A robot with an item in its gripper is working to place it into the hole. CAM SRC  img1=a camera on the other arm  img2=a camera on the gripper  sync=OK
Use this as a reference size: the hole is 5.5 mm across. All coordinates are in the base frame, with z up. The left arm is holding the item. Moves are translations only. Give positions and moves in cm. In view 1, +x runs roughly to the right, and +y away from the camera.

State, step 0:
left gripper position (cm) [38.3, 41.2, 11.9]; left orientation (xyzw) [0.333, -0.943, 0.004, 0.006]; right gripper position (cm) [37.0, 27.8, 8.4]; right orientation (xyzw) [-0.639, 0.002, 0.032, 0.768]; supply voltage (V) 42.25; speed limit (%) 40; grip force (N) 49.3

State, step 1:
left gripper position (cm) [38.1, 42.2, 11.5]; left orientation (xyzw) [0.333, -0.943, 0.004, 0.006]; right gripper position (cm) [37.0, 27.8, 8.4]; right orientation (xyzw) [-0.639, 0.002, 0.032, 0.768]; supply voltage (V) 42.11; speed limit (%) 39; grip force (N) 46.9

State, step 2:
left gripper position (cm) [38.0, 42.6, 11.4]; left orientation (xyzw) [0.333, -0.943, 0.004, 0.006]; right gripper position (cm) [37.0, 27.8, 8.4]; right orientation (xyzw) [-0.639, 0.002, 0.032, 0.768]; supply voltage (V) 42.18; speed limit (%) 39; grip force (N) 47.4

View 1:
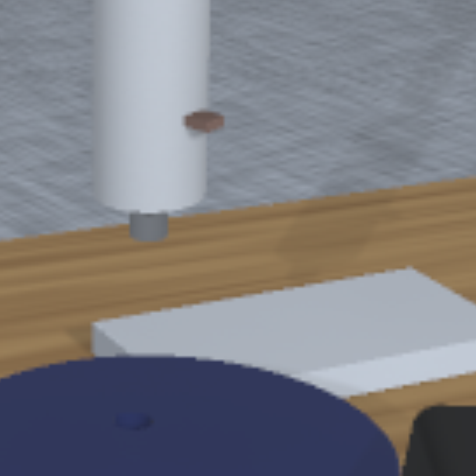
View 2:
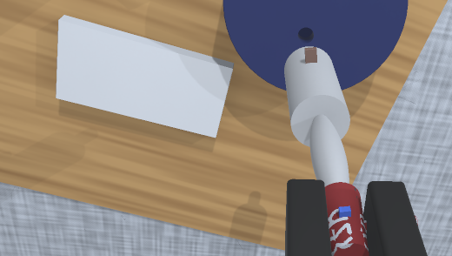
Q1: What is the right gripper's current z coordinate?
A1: 8.4

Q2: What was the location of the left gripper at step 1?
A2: [38.1, 42.2, 11.5]
